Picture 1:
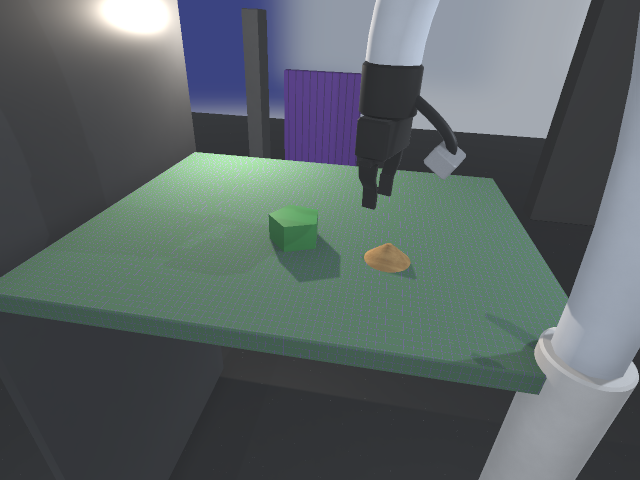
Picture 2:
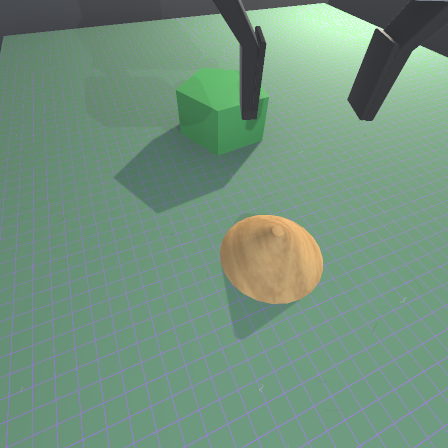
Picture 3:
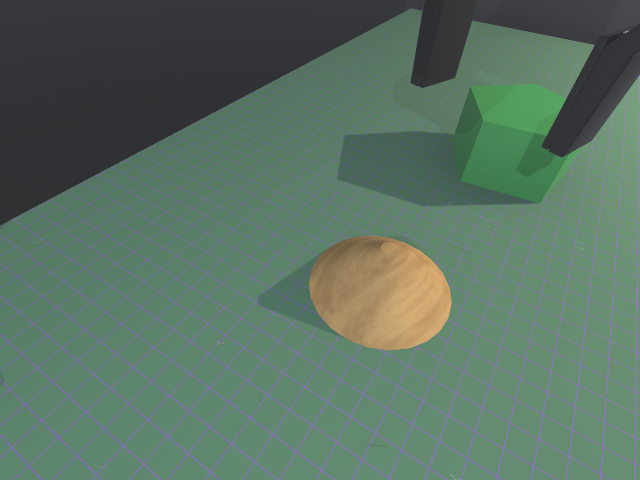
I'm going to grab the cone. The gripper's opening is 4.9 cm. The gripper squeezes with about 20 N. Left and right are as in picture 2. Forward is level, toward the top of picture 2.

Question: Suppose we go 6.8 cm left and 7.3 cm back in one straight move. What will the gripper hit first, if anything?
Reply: Nothing
